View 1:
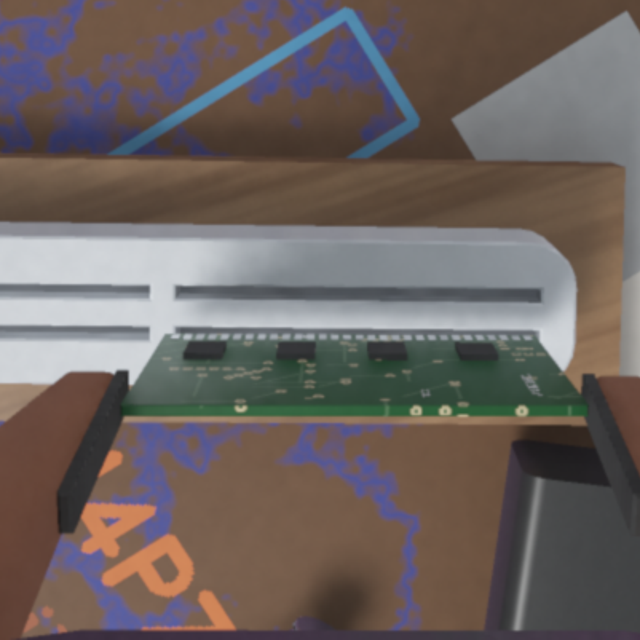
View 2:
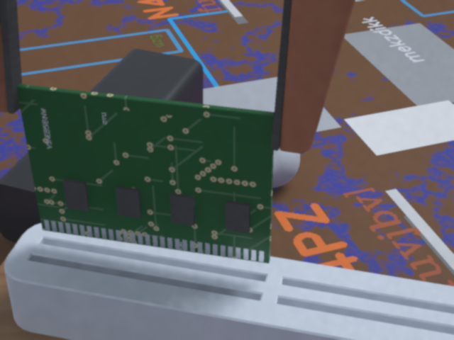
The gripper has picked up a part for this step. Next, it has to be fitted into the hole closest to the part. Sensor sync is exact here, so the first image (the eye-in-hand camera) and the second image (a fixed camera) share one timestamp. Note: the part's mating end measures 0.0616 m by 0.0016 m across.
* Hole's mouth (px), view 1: x=358, y=335
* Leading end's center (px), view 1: x=351, y=339
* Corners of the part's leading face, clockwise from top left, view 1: x=171, y=333, x=529, y=335, x=529, y=344, x=171, y=343
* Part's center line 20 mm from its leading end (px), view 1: x=354, y=367
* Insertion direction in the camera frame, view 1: [-0.04, -0.07, 1.00]
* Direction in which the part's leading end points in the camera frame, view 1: [-0.06, -0.07, 1.00]
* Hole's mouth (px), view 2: x=150, y=258
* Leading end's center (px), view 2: x=153, y=245
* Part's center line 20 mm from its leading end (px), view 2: x=148, y=183
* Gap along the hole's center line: 5.3 mm
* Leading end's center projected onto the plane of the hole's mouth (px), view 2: x=154, y=260
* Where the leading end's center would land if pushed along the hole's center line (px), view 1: x=352, y=332
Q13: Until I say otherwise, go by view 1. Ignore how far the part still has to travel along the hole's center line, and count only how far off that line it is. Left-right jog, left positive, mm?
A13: -1.1 mm
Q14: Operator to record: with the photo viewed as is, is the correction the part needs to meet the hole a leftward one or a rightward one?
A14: Rightward
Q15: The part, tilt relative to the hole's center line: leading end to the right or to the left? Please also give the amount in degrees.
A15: 1° left
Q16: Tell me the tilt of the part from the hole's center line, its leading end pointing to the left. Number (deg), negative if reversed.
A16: +1
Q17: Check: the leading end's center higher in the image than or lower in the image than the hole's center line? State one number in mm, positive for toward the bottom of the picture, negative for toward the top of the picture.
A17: -0.5
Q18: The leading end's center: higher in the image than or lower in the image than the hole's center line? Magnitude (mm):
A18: 0.5 mm higher
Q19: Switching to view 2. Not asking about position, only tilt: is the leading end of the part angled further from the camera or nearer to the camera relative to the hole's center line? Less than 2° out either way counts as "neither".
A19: neither
